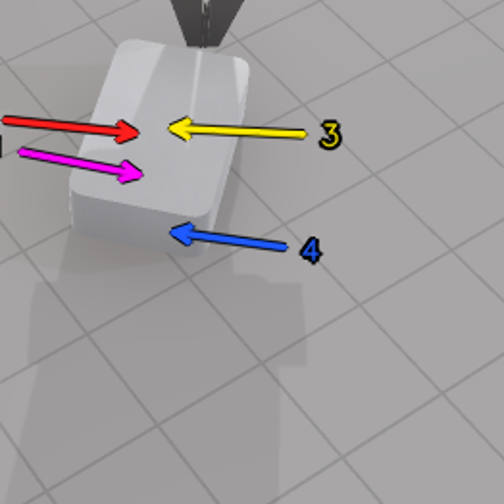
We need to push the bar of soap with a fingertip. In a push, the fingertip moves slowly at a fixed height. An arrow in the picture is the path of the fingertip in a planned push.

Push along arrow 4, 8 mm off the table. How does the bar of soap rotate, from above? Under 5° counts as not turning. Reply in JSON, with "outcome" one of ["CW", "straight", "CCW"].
{"outcome": "CW"}
